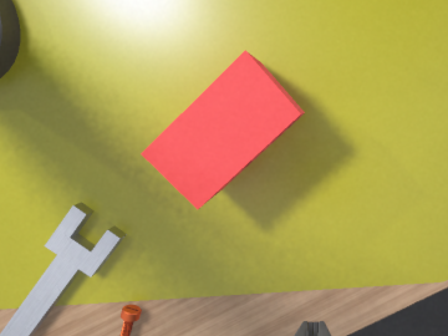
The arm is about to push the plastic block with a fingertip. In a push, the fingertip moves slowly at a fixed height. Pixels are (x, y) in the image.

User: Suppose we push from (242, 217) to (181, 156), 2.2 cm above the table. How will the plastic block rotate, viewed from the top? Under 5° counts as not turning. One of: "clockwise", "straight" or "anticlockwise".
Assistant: clockwise
